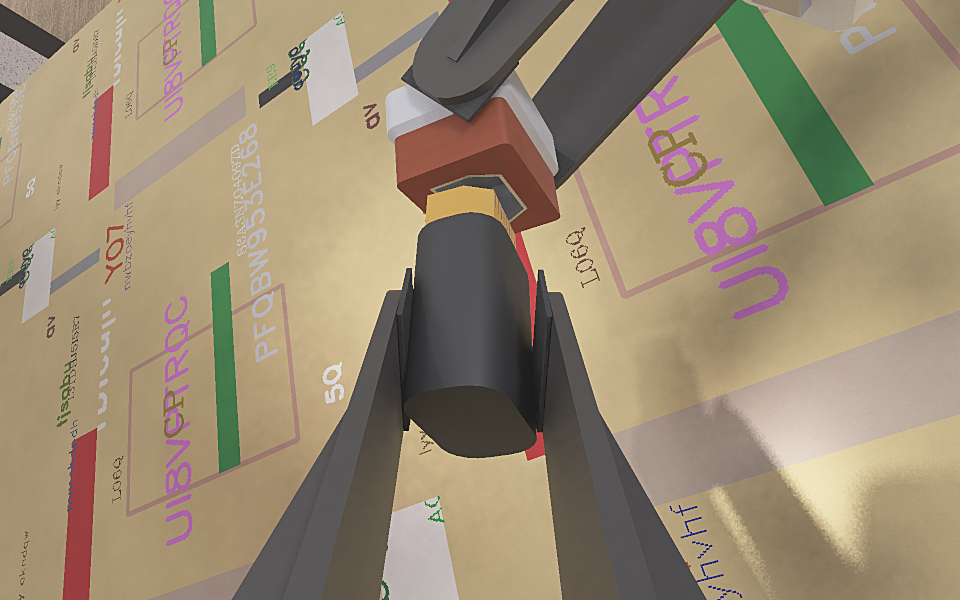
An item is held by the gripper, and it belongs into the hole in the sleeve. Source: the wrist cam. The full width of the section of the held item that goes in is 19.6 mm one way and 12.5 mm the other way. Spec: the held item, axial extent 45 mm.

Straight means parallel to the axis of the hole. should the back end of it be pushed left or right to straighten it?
right
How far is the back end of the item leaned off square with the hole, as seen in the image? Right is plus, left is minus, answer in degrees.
-5°
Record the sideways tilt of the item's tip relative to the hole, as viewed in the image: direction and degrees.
Right, 5°
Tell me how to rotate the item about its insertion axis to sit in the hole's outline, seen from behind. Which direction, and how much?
Counterclockwise, 5 degrees
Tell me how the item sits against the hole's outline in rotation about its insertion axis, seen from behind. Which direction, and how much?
Clockwise, 5 degrees
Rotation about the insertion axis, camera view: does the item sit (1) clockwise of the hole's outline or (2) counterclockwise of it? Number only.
1
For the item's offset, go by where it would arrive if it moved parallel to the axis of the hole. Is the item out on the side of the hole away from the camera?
No
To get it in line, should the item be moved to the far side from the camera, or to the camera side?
To the far side from the camera, 6.2 mm.
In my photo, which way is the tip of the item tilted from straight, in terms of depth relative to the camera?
Away from the camera
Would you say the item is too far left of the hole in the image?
Yes
